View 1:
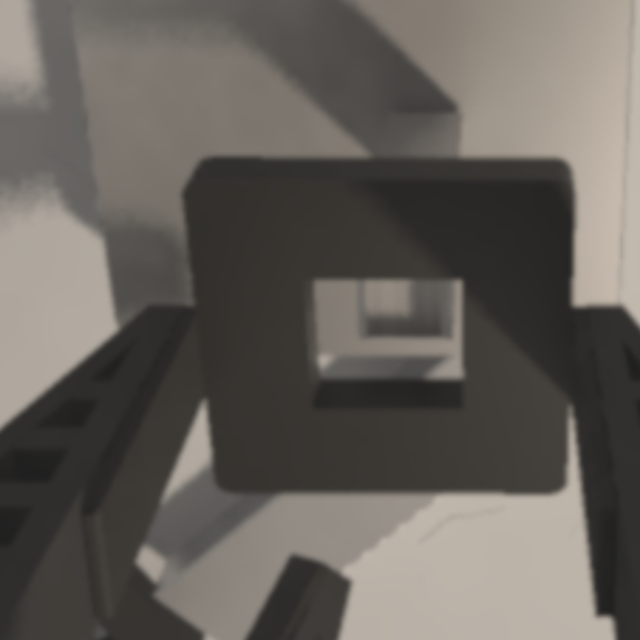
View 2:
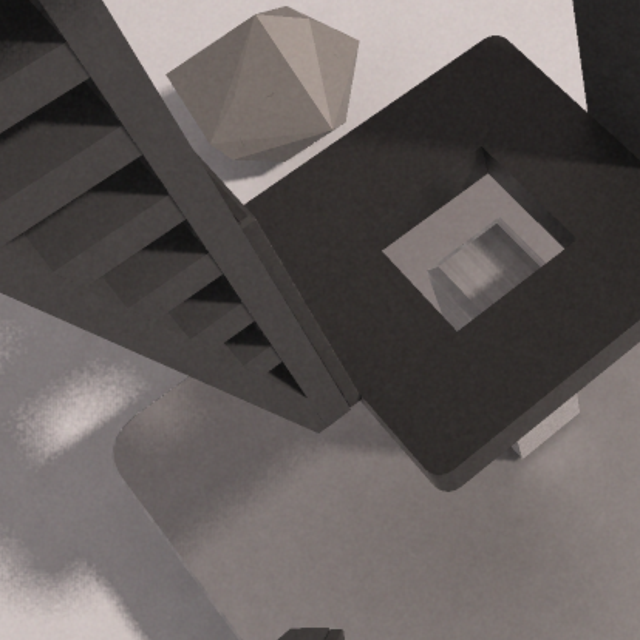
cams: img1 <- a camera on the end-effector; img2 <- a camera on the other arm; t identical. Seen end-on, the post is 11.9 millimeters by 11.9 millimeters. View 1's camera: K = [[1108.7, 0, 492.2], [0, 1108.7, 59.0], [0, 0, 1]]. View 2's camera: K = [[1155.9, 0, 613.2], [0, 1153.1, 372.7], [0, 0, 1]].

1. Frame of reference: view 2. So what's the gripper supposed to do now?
It's lined up and straight, so guide it straight on.
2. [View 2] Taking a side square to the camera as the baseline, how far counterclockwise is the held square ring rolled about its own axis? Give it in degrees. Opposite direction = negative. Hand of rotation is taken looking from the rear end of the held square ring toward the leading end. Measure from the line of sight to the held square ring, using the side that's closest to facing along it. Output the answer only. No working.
25
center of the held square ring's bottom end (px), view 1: (389, 317)
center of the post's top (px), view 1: (403, 305)
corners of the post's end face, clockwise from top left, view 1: (364, 272), (441, 272), (442, 337), (367, 337)
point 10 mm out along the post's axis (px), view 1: (396, 354)
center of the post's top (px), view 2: (491, 268)
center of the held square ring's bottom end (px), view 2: (476, 260)
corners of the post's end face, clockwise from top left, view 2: (438, 266), (496, 223), (544, 270), (485, 315)
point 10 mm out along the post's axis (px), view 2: (480, 226)
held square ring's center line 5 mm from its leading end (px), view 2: (471, 239)
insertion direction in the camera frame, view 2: [0.03, 0.42, 0.91]
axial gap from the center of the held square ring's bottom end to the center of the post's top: 3.2 mm
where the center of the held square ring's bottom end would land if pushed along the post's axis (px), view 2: (480, 273)
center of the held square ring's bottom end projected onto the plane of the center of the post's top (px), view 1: (392, 302)
